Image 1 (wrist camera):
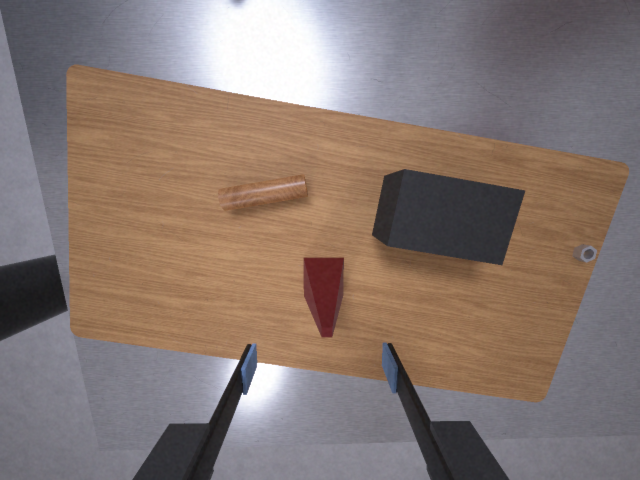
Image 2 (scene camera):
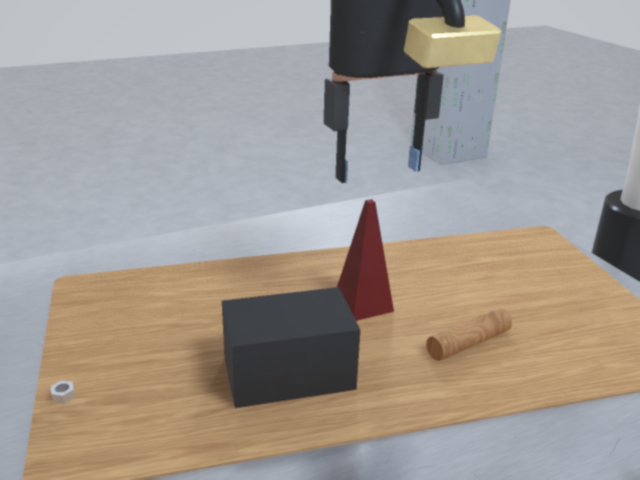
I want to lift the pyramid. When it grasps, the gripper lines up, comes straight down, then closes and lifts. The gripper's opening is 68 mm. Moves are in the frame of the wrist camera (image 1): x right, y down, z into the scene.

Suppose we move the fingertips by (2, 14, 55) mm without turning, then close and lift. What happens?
The fingers miss it, and close on air.
